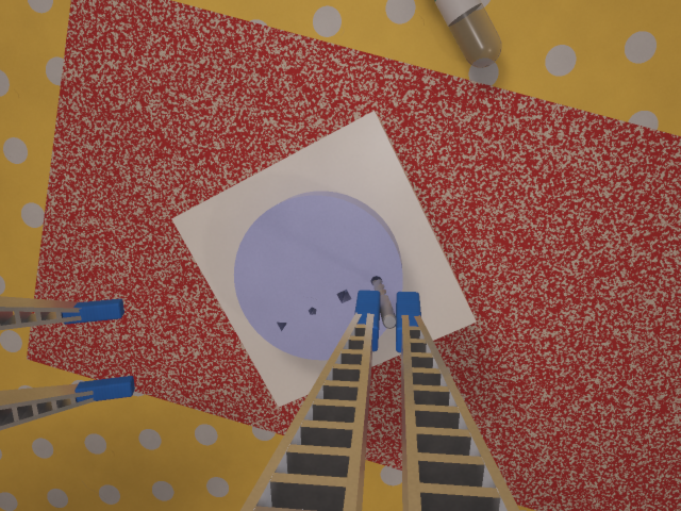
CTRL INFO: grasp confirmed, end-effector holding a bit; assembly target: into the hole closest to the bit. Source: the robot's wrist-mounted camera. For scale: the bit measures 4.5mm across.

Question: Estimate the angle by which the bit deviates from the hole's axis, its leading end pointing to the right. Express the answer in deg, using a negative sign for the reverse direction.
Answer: -4
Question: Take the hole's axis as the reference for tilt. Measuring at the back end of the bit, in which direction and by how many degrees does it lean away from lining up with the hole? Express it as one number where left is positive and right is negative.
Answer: -4°
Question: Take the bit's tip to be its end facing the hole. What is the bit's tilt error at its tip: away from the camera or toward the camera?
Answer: The tip is off by 6° away from the camera.
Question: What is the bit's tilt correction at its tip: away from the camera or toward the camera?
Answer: The tip needs 6° toward the camera.
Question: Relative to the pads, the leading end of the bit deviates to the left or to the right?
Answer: Left
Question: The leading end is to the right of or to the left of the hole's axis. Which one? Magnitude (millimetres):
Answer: Right, 0.5 mm
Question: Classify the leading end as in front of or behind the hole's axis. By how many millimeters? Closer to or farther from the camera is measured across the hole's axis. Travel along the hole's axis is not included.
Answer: Behind, 0.2 mm
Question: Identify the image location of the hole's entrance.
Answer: (376, 281)
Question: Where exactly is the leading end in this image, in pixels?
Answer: (377, 282)
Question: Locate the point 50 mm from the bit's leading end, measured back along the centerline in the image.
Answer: (385, 307)
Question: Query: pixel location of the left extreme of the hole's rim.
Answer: (370, 280)
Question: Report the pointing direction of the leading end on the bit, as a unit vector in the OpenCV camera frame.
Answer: [0.02, -0.12, 0.99]
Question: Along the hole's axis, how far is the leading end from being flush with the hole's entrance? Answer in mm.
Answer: 0.3 mm
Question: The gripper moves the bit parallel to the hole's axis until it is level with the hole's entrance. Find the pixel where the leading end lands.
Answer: (377, 281)
